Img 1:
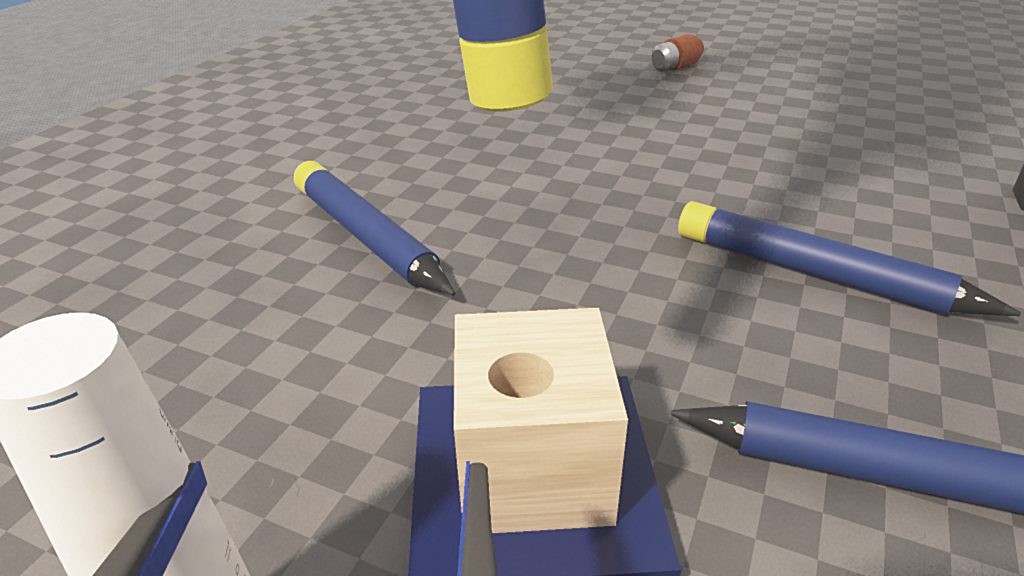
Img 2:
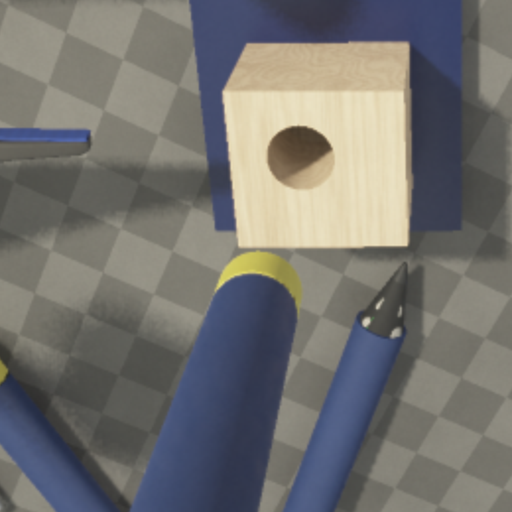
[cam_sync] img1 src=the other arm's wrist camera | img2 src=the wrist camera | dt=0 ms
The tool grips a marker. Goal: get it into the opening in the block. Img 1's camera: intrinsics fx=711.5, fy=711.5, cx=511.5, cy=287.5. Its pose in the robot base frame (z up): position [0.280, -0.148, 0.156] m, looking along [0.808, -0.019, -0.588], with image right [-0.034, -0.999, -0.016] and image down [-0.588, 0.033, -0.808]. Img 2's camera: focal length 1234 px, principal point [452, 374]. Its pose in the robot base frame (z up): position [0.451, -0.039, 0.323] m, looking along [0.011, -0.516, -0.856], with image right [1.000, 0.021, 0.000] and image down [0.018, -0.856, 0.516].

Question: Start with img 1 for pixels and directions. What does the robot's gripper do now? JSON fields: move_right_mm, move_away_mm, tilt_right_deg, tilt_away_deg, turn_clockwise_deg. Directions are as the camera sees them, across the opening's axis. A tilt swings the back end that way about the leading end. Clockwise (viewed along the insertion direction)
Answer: {"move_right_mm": 1.2, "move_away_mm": 0.0, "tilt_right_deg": 7, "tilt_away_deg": -2, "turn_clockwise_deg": 0}
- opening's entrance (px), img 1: [520, 374]
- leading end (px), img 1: [511, 97]
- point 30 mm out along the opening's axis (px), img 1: [519, 279]
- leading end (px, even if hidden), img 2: [261, 289]
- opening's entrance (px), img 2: [300, 158]
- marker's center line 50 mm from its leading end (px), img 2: [229, 397]
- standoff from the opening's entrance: 73.9 mm
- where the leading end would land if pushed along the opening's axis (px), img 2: [300, 153]
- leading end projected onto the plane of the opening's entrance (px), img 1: [516, 374]

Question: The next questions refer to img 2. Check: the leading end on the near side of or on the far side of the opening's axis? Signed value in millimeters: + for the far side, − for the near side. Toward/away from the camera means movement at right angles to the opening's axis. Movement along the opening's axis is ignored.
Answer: -1.1
